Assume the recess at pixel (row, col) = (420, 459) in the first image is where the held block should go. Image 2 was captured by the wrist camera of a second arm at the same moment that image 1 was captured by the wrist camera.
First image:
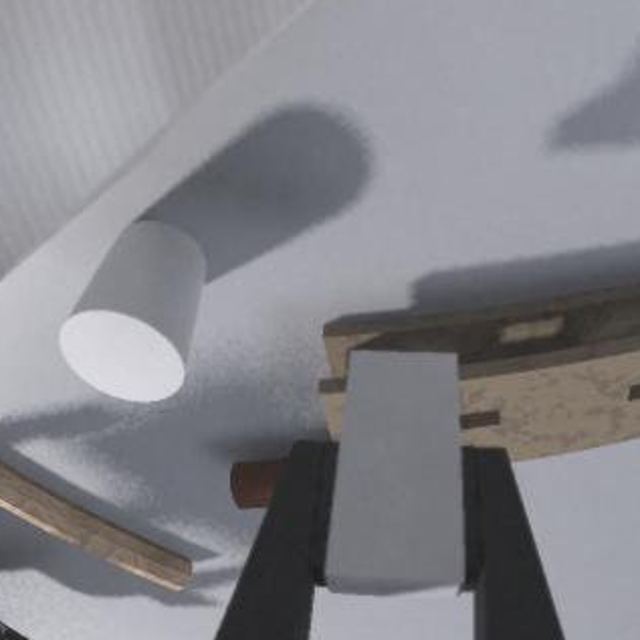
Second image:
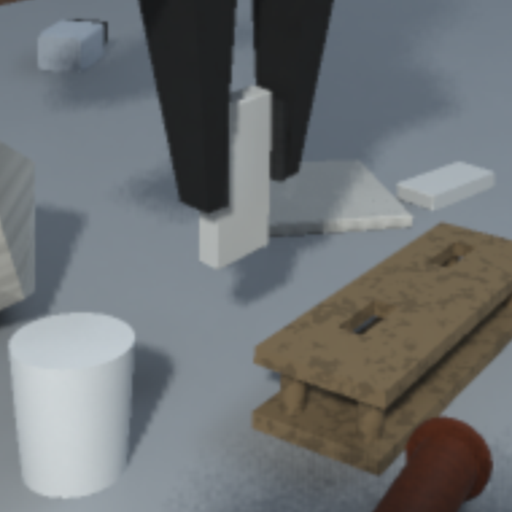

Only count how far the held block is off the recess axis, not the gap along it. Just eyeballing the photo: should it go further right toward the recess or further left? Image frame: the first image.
It should go further right.

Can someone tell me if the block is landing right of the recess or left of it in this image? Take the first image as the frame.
It's landing left of it.

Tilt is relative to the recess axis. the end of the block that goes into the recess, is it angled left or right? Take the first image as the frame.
right

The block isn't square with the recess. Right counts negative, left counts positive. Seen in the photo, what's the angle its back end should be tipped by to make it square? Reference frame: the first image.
-5°

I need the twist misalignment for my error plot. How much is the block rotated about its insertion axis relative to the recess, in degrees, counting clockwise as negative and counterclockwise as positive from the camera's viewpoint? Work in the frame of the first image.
-7°

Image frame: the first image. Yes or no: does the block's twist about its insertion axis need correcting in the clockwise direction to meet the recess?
No

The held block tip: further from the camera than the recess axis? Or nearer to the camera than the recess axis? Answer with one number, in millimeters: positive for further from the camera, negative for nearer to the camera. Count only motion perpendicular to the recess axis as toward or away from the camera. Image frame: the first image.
-27

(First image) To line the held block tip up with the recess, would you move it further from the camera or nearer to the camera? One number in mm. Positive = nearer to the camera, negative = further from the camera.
-27

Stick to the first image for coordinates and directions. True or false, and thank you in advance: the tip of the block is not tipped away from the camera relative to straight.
True
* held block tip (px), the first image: [403, 361]
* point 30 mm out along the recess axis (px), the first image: [480, 570]
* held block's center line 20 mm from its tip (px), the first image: [398, 484]
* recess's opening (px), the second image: [368, 316]
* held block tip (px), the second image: [234, 254]
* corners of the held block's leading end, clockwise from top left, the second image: [203, 263], [250, 239], [264, 246], [218, 270]
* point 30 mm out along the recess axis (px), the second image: [378, 175]
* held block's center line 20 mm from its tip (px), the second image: [235, 163]
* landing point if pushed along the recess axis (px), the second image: [233, 294]
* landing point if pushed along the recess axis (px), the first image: [400, 318]
